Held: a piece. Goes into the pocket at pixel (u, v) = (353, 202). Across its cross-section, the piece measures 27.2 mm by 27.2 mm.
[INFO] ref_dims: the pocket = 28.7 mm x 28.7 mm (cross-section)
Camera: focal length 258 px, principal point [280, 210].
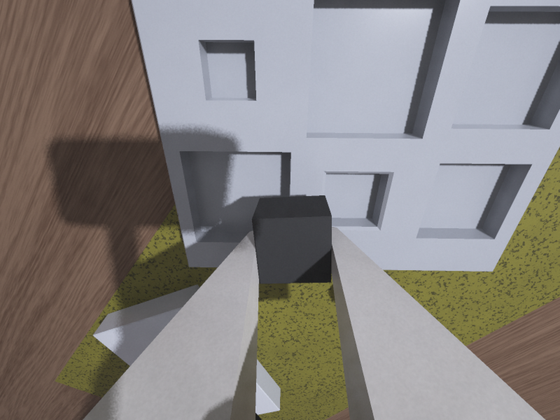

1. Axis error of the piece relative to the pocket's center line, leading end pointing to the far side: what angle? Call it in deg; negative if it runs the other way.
+7
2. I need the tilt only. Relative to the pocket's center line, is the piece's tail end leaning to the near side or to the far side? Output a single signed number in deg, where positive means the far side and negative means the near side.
-7
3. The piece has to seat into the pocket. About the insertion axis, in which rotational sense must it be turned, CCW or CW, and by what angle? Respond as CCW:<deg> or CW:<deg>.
CW:4
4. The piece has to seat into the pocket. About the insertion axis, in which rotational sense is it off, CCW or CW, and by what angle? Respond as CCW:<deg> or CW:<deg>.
CCW:4
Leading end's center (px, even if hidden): [293, 225]
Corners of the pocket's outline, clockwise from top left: [326, 174], [390, 175], [378, 228], [321, 227]
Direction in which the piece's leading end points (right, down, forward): [0.05, -0.38, 0.92]
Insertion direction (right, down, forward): [0.01, -0.49, 0.87]
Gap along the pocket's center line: 14.7 mm
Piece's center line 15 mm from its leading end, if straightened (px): [294, 246]
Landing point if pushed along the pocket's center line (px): [292, 209]
